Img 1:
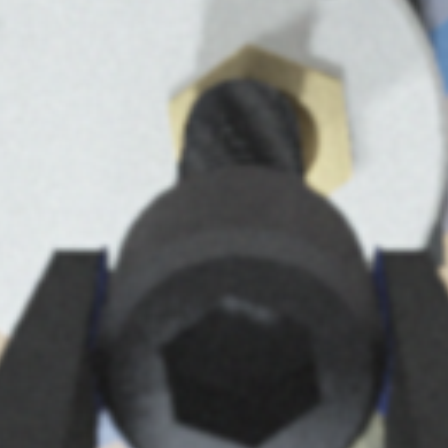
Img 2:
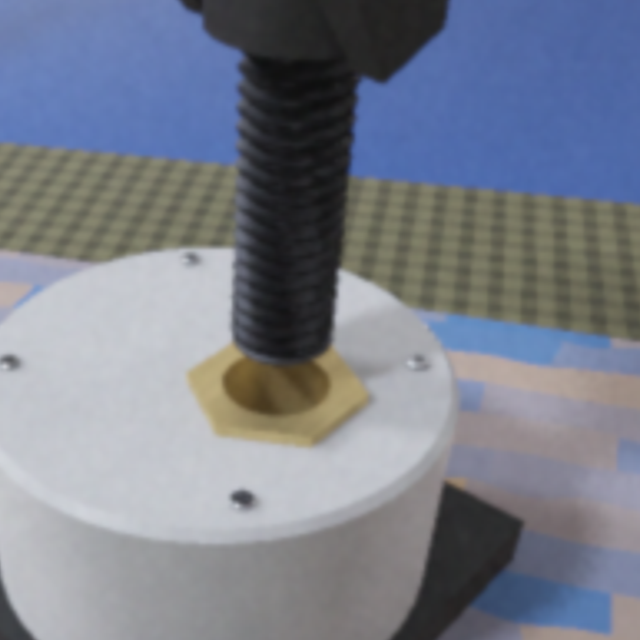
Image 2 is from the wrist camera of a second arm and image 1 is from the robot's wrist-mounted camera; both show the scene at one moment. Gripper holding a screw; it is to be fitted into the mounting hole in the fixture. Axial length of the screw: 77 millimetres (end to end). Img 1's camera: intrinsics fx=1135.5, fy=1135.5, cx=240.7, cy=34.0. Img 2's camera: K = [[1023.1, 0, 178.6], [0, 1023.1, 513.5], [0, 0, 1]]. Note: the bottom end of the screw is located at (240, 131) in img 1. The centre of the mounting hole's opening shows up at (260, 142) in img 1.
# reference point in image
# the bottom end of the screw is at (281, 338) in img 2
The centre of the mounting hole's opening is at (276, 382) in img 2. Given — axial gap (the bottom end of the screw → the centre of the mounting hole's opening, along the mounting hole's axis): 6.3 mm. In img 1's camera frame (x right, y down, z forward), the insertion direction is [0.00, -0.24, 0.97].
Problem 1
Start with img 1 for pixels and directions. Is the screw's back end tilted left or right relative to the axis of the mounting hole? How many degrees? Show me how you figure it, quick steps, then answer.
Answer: Leading end at (240, 131)
50 mm back along its center line: (241, 260)
If it were straight, that would be at (241, 260)
The difference has a component of 0.0 px left
At about 7.94 px/mm, that's 0.0 / 7.94 = 0.0 mm
Its back end leans asin(0.0 / 50) = 0° that way
=> 0 deg

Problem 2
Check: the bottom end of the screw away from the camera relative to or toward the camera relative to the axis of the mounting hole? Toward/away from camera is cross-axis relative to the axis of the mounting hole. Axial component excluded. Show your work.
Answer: Img 1: leading end at (240, 131), mounting hole at (260, 142)
Img 2: leading end at (281, 338), mounting hole at (276, 382)
Let g be the gap along the axis, d the offset away from img 1's camera, and s the offset to the right in img 1
s ≈ -3.4 mm
In img 1 it looks -2.1 mm out along the axis: 0.33 g + 0.94 d + 0.02 s = -2.1
In img 2 it looks 8.3 mm out along the axis: 0.81 g - 0.43 d - 0.4 s = 8.3
Solving: g = 6.3 mm, d = -4.4 mm
=> Toward

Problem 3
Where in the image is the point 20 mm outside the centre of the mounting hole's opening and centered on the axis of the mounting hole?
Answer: (262, 185)

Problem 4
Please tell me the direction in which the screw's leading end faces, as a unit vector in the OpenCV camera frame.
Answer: [0.00, -0.24, 0.97]

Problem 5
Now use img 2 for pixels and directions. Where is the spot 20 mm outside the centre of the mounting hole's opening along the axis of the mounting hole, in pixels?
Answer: (282, 291)

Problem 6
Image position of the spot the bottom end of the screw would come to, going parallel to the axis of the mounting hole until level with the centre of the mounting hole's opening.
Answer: (279, 365)

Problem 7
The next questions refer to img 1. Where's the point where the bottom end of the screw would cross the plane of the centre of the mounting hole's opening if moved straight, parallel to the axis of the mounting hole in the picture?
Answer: (240, 119)

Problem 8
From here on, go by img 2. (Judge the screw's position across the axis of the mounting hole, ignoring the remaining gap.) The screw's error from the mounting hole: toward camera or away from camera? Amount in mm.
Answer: Away from camera, 5.5 mm.

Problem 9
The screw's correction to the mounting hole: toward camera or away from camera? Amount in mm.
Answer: Toward camera, 5.5 mm.
